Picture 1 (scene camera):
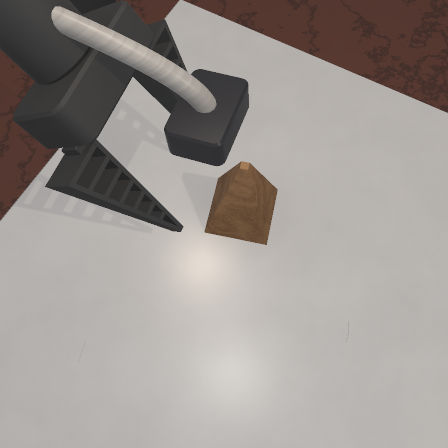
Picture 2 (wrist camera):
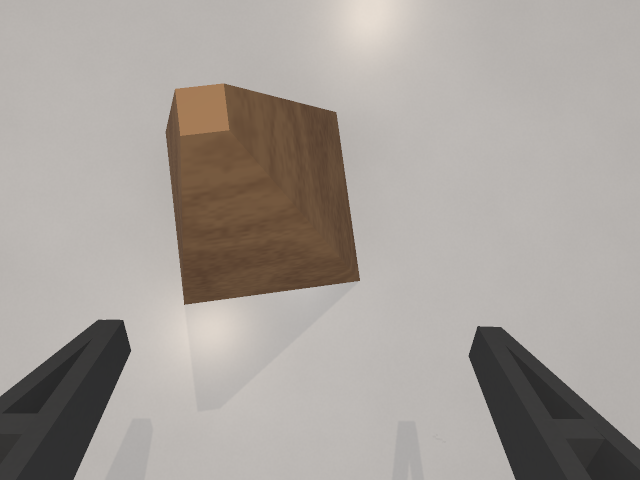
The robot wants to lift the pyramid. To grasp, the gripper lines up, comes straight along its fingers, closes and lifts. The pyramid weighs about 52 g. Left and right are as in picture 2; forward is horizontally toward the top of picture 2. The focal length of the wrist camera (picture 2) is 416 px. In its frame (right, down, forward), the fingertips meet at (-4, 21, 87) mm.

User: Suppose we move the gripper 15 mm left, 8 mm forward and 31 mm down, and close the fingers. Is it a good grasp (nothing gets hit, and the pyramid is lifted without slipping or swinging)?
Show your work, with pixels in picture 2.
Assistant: Open fingertips: (122, 288) and (378, 294)
Their height above the table: 11 mm
Way in: clear.
The fingers overlap it by 4 mm from their tips.
They meet a corner or a slope.
That's too steep for friction to hold.
Answer: No.

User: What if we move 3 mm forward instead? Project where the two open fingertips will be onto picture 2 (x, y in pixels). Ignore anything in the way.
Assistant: (128, 319) and (472, 325)

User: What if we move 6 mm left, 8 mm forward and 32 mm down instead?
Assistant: (156, 289) and (409, 295)
